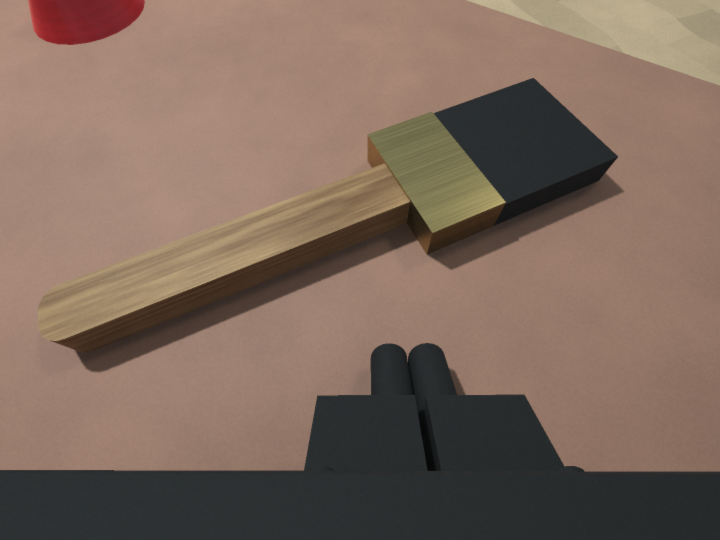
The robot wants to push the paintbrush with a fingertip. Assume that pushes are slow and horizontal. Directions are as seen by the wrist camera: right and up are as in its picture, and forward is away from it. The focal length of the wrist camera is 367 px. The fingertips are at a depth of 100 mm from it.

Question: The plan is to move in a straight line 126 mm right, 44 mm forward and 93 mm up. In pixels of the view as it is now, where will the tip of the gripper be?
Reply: (712, 93)

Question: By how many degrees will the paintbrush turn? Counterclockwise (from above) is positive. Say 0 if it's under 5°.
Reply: 0
